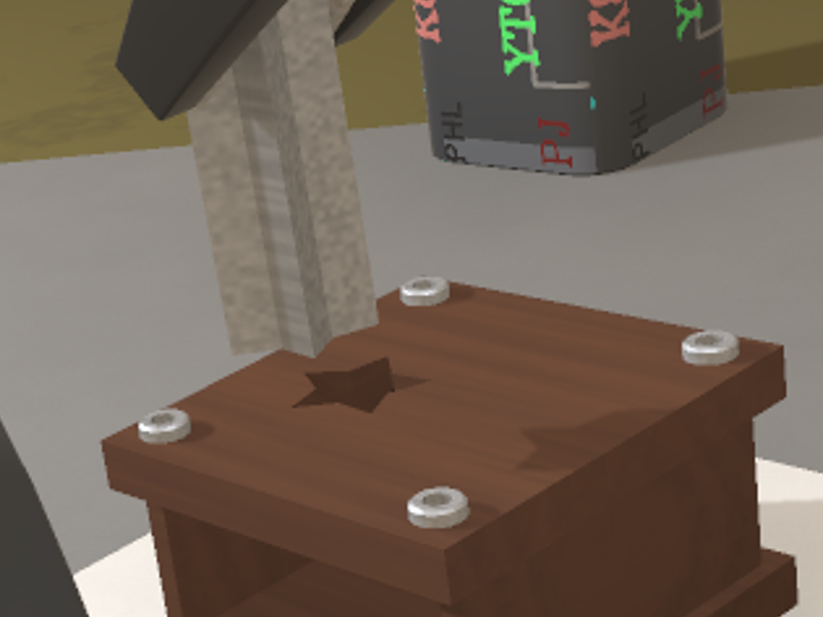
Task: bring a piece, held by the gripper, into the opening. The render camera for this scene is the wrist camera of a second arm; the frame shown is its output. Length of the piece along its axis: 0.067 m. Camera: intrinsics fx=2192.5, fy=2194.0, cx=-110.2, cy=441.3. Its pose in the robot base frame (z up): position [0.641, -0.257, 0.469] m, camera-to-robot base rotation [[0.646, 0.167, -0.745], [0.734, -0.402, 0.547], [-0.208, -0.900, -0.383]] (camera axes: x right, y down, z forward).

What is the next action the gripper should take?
Move the piece 5.2 mm right and 16.4 mm farther from the camera. Then slide it straight in.
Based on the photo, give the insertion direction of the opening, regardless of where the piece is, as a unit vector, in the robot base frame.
[0.00, 0.00, -1.00]
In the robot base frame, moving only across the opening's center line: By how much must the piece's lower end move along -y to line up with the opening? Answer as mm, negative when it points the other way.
-15.8
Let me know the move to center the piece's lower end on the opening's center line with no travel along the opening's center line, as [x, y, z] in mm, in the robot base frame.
[-6.9, 15.8, 0.0]
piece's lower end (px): (301, 331)
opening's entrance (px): (356, 385)
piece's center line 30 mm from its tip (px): (255, 67)
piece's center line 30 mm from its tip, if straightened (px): (262, 66)
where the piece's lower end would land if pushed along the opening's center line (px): (318, 449)
